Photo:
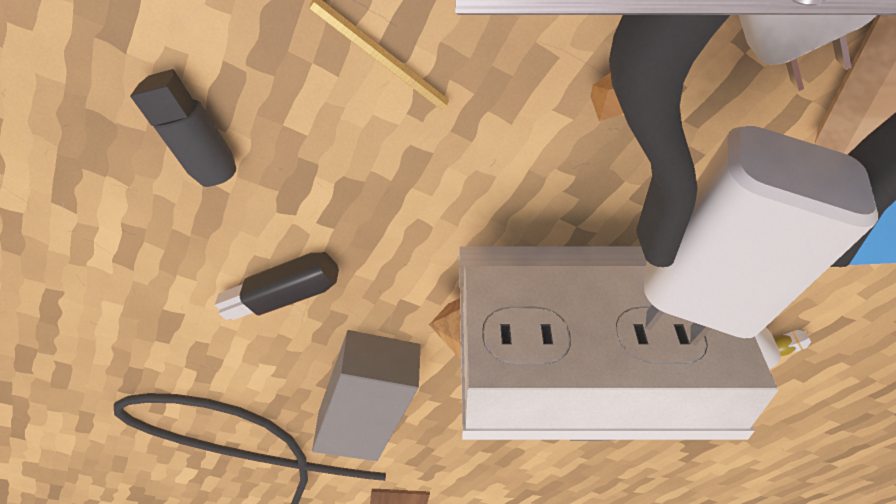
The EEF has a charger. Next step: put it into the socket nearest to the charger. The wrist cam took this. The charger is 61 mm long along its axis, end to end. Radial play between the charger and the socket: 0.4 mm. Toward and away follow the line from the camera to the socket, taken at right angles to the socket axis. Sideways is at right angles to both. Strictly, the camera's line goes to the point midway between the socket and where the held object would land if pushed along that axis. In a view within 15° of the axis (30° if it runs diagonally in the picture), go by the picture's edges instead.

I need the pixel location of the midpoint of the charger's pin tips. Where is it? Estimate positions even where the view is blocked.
(670, 328)
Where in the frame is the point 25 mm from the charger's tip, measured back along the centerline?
(714, 275)
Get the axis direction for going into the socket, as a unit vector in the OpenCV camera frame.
[0.00, 0.70, 0.72]
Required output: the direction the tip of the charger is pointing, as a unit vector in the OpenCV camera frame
[-0.15, 0.62, 0.77]
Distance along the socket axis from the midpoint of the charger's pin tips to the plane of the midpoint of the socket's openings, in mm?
17.0 mm
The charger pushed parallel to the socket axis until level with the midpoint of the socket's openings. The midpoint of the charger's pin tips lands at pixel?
(654, 363)
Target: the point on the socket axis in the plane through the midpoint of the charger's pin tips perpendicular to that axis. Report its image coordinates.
(676, 299)
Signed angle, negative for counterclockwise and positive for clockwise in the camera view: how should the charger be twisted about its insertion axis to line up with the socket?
-17°
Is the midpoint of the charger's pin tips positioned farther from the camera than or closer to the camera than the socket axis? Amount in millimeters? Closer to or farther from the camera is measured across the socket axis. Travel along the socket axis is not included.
11.5 mm closer
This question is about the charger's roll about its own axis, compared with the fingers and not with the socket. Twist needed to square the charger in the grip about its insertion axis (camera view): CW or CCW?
CCW
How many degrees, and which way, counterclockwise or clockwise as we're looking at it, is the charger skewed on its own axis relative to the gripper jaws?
17 degrees clockwise
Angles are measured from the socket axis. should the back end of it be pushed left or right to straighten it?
left
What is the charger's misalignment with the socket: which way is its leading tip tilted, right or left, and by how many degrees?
Left, 10 degrees
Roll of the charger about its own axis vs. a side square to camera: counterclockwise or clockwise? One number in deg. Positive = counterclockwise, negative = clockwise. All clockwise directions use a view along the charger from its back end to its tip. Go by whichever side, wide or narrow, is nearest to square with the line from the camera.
+26
